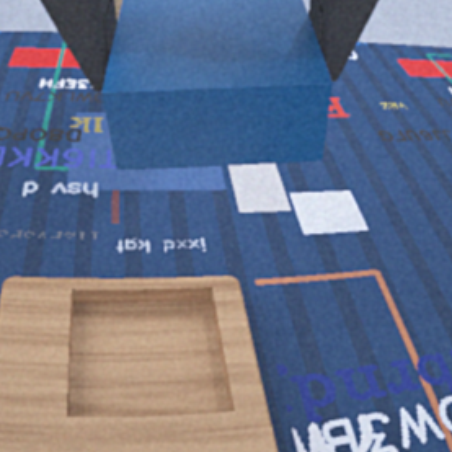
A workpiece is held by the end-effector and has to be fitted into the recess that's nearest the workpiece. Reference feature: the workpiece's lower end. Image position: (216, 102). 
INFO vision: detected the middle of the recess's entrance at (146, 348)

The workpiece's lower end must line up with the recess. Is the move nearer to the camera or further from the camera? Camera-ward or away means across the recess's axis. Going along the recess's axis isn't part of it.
nearer

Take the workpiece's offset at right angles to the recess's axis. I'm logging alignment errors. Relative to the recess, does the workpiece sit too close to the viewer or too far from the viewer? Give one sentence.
It sits too far from the viewer.

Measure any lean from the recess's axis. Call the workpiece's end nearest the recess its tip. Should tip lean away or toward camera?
toward

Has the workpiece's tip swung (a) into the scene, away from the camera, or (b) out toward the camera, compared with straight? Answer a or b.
a

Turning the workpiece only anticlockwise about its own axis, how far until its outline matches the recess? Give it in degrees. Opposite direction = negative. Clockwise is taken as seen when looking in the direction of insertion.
5

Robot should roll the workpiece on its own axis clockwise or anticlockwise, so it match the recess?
anticlockwise
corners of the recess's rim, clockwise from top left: (71, 289), (212, 287), (235, 411), (66, 416)
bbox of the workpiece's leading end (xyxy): [117, 49, 322, 170]
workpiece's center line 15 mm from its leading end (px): (214, 56)
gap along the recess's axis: 93.2 mm
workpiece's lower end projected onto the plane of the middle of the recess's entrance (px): (193, 310)
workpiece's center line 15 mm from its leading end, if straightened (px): (221, 53)
